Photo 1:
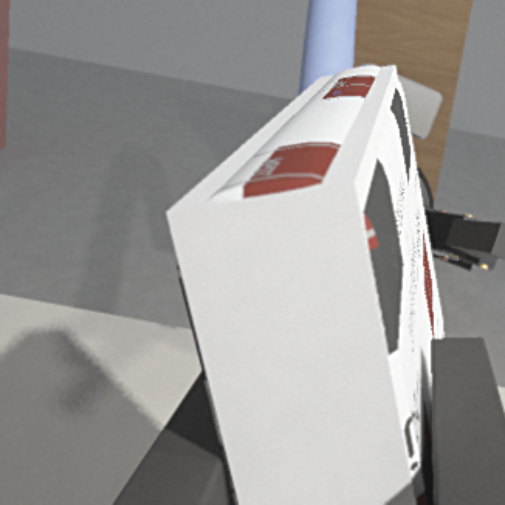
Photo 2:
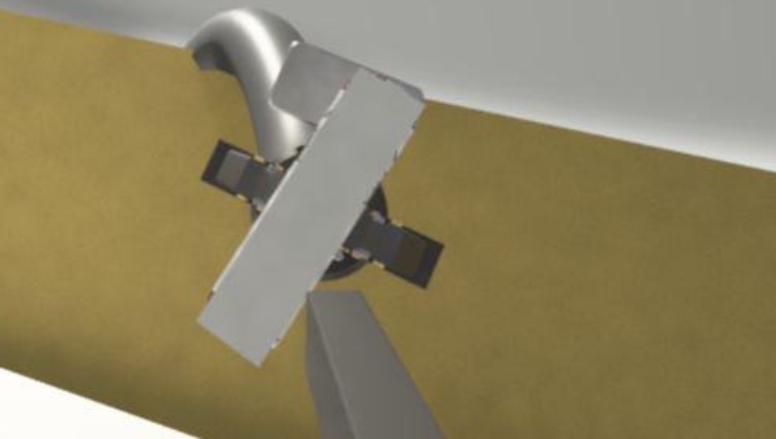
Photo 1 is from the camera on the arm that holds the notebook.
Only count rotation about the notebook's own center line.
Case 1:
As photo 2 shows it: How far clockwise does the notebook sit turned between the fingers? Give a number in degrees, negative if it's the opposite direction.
+8

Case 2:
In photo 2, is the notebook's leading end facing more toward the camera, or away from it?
Toward
